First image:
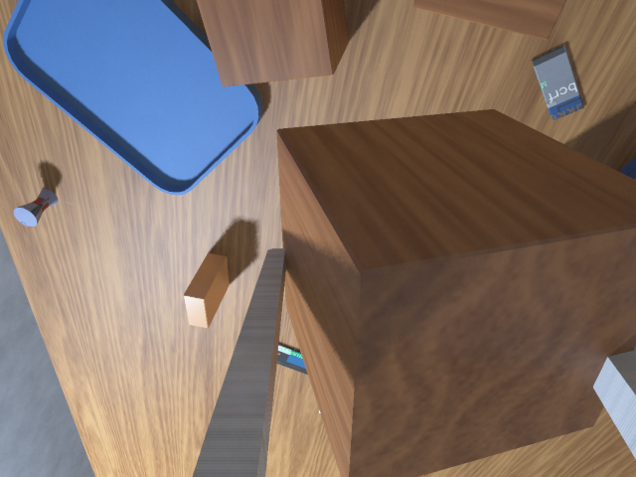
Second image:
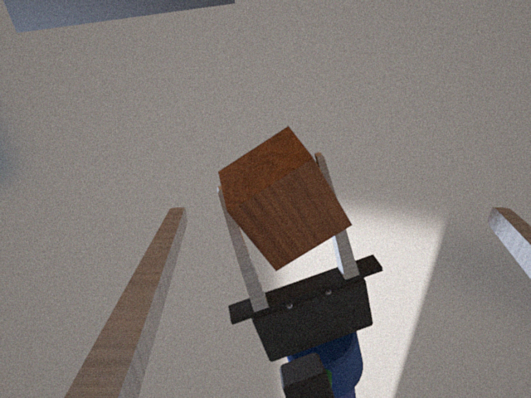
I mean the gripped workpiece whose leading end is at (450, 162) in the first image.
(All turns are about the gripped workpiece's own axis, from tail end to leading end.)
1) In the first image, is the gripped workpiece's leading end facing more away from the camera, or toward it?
toward

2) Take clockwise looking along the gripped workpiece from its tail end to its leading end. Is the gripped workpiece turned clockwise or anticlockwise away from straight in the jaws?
clockwise
